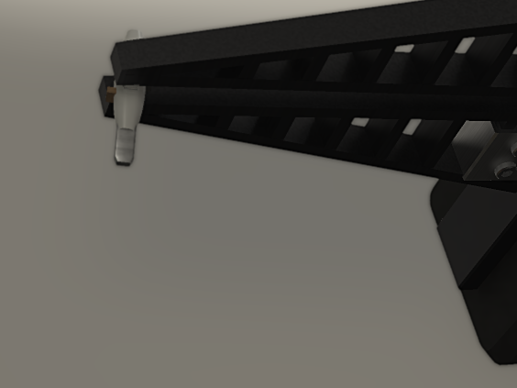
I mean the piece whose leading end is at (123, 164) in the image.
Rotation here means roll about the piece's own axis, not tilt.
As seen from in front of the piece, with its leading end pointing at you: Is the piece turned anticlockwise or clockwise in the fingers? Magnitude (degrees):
Anticlockwise, 8.0°
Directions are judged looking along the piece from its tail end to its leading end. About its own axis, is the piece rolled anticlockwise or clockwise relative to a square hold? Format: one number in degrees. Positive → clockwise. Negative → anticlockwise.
8.0
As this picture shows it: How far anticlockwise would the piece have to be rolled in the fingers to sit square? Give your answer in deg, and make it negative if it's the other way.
-8.0
